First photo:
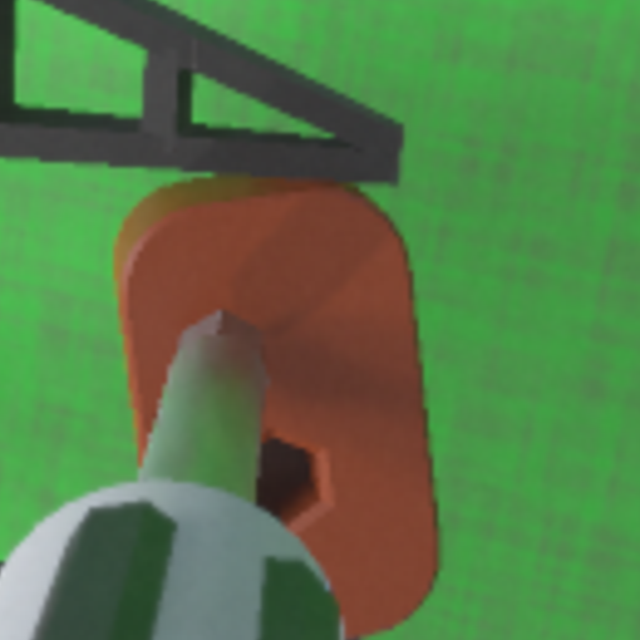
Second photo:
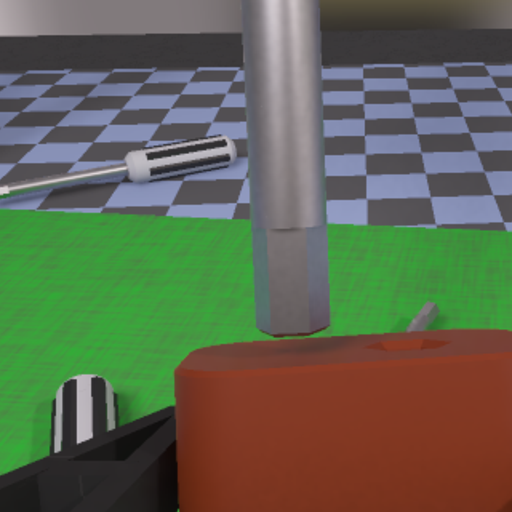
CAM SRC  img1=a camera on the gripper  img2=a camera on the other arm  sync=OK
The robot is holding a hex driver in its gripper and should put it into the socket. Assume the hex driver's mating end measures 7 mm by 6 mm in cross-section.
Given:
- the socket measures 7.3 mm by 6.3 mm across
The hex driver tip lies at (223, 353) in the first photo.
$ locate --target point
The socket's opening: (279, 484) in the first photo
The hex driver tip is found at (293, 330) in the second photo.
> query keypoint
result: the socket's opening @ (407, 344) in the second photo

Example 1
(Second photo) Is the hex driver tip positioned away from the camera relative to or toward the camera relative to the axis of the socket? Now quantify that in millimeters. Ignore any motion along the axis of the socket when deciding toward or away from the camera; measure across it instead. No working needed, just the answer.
Toward, 3.9 mm
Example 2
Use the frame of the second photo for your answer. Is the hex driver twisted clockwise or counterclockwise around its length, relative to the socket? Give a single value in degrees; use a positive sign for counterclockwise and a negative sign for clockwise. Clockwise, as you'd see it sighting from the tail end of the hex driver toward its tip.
-5.8
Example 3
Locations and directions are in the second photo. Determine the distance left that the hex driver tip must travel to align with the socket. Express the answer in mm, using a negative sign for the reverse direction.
-11.0
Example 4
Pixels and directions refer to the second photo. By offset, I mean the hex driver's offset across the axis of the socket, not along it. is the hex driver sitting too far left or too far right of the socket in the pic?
too far left
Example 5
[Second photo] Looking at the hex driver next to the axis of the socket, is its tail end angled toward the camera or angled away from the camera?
Toward
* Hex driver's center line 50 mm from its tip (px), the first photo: (187, 537)
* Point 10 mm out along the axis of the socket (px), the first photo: (292, 518)
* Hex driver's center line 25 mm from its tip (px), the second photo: (282, 60)
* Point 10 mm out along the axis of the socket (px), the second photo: (403, 245)
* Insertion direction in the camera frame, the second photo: [0.04, 1.00, -0.01]
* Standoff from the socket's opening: 2.4 mm
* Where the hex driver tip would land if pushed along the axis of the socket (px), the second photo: (294, 356)
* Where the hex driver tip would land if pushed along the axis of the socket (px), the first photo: (221, 347)
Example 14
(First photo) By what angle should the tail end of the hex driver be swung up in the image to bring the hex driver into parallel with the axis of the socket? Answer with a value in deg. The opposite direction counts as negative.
+0.6
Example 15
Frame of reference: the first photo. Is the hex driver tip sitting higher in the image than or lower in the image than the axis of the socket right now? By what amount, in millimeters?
Higher, 10.8 mm
